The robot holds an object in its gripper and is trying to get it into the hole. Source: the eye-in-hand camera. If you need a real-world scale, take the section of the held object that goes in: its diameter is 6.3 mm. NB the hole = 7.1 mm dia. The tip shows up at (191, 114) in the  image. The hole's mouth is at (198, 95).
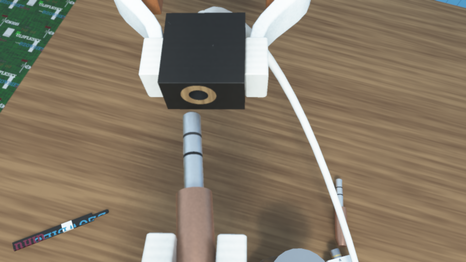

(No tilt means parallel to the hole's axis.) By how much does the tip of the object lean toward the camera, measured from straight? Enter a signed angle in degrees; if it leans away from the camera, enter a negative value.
-6.3°

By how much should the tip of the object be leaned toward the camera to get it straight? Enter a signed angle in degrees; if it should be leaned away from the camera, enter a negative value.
6.3°

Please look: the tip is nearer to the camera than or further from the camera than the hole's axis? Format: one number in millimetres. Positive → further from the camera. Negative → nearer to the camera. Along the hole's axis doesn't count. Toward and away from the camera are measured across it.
1.7

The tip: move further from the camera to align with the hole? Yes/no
no

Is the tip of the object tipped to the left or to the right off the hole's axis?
left

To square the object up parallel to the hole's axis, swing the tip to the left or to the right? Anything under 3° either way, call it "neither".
right
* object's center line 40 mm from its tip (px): (195, 224)
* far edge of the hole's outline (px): (198, 100)
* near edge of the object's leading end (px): (191, 111)
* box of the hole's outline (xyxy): [188, 90, 208, 100]
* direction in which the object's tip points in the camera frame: [-0.08, -0.85, 0.51]
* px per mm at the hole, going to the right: 2.8
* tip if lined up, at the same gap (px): (197, 113)
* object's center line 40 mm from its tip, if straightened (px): (182, 228)
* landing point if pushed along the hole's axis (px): (193, 97)
